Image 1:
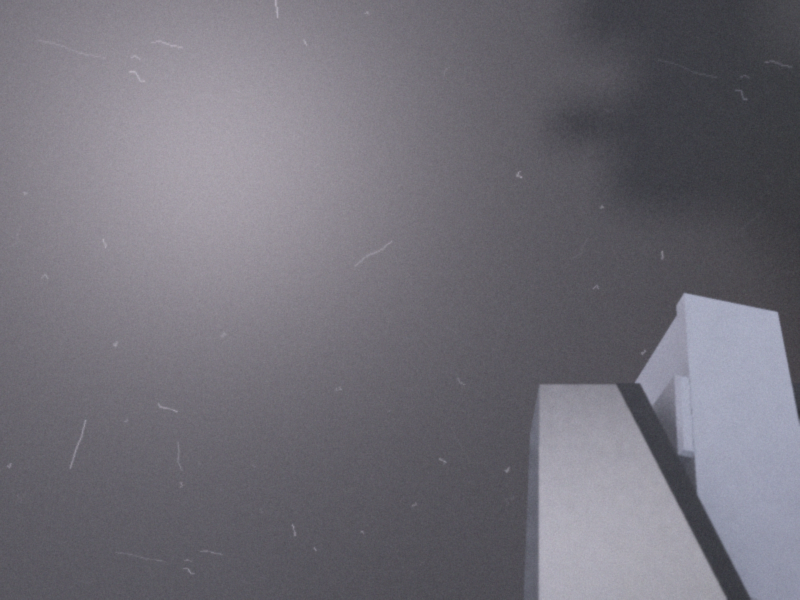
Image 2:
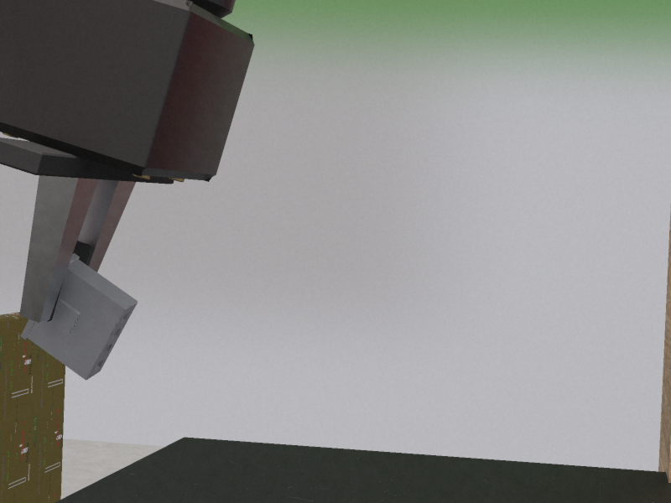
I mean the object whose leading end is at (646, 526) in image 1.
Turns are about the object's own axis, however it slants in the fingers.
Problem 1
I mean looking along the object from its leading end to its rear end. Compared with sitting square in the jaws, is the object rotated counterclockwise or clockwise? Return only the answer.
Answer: Counterclockwise

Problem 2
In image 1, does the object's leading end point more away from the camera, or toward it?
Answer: Away
